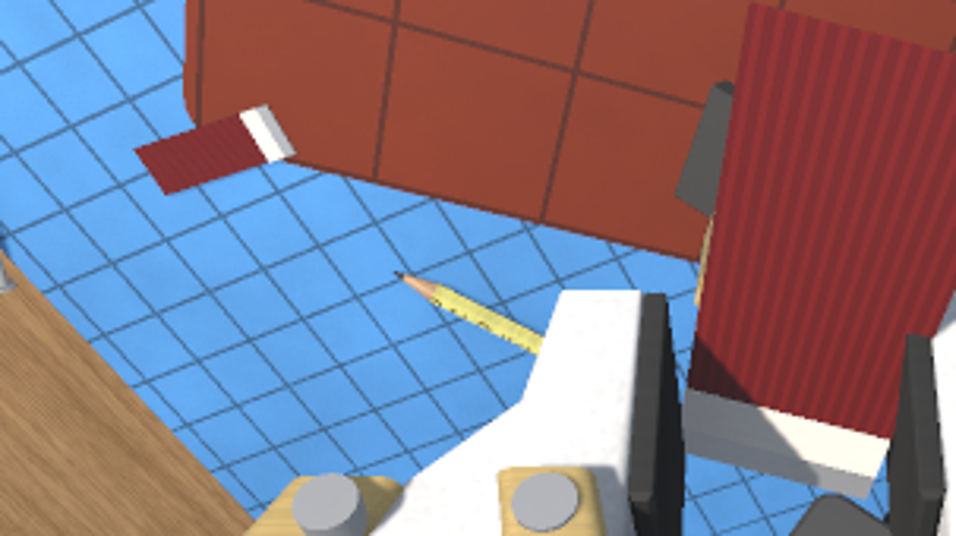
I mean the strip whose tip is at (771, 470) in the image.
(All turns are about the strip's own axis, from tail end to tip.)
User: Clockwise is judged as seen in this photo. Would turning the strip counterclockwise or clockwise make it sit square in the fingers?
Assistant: Counterclockwise

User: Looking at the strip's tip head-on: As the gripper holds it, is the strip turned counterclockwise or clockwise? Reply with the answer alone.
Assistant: Counterclockwise

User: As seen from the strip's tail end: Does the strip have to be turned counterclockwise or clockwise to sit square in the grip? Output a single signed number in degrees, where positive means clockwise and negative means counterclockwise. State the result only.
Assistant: -12
